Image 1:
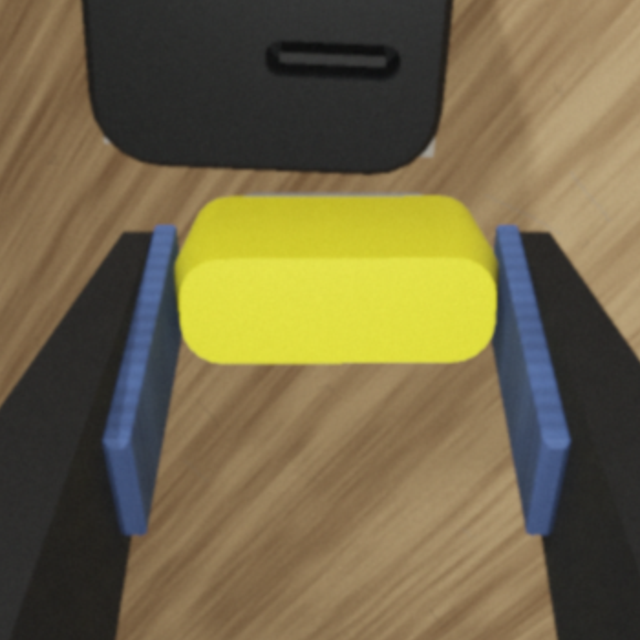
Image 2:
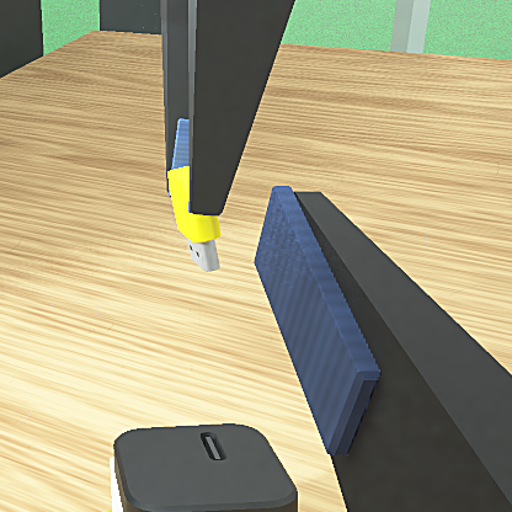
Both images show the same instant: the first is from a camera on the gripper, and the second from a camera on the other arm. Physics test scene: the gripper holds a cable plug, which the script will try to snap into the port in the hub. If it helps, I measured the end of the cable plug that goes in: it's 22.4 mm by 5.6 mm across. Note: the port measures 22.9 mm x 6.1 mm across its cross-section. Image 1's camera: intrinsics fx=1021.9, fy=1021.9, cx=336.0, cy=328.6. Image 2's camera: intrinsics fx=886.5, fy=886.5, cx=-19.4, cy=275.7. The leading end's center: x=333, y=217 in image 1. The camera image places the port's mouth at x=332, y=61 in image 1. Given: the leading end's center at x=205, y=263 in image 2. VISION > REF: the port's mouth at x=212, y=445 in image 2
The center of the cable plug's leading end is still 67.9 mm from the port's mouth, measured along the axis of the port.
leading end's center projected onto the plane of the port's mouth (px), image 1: x=334, y=50

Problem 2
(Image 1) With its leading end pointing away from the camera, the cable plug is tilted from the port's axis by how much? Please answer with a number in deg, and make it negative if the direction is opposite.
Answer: 10
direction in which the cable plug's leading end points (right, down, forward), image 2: [0.26, 0.94, 0.23]
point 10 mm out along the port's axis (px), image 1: x=332, y=78
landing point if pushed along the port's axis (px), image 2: x=207, y=445
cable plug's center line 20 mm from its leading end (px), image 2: x=193, y=207
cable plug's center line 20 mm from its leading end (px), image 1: x=335, y=269

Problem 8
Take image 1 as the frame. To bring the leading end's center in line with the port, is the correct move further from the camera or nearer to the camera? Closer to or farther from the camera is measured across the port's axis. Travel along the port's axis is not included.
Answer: further

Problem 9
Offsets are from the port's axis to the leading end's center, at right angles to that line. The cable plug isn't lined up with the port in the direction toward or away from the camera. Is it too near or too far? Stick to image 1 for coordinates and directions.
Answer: Too near

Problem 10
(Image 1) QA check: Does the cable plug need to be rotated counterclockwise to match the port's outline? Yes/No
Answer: No

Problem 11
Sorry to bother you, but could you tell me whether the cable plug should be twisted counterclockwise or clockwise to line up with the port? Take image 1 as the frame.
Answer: Clockwise
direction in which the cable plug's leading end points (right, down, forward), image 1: [-0.02, -0.34, 0.94]

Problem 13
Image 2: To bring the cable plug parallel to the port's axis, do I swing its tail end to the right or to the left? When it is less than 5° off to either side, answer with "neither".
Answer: right

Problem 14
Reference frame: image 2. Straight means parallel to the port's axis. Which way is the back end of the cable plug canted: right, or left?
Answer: It's canted left.
